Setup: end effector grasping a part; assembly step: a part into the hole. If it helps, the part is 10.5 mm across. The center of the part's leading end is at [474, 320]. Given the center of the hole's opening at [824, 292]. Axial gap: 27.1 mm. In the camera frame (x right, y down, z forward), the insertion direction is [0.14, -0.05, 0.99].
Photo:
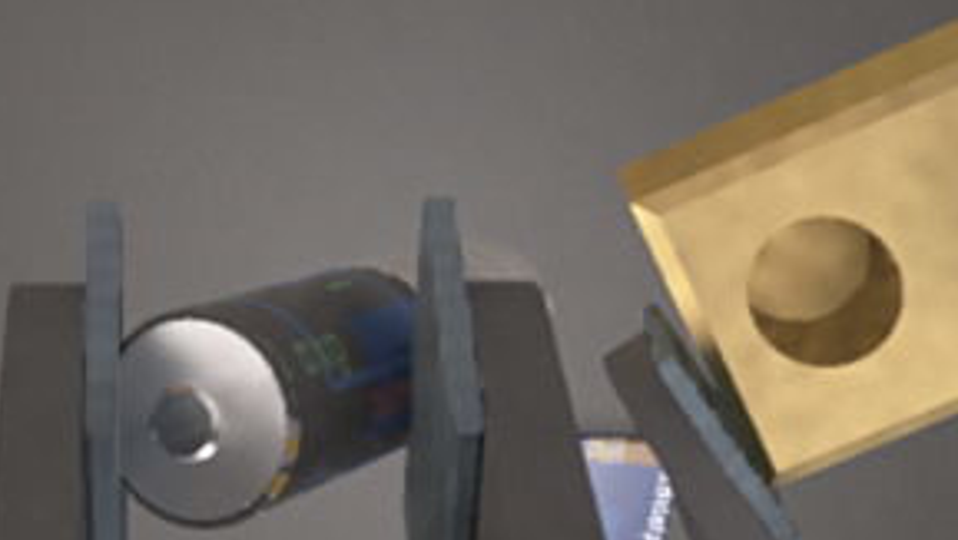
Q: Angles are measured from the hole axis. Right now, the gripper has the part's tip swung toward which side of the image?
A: Right
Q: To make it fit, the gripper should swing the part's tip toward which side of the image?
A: Left
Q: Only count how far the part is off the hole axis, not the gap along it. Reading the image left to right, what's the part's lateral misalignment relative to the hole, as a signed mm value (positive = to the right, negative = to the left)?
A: -25.2 mm
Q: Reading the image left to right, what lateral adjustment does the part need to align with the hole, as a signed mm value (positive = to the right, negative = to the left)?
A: +25.2 mm
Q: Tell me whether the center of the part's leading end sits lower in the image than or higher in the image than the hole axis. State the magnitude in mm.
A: Higher, 3.1 mm
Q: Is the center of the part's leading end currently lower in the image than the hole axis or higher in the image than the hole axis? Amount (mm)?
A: Higher, 3.1 mm
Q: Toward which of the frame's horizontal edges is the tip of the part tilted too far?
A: Toward the bottom edge
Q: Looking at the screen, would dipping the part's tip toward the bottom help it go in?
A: No
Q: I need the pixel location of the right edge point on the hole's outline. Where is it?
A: [903, 294]
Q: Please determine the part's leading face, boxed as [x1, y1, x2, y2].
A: [398, 239, 552, 401]
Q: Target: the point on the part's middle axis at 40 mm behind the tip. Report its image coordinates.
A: [226, 408]
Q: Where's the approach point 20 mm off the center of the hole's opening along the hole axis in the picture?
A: [868, 355]
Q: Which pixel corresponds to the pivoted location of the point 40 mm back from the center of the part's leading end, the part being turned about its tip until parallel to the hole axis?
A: [481, 500]
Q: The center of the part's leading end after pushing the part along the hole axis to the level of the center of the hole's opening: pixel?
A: [471, 240]
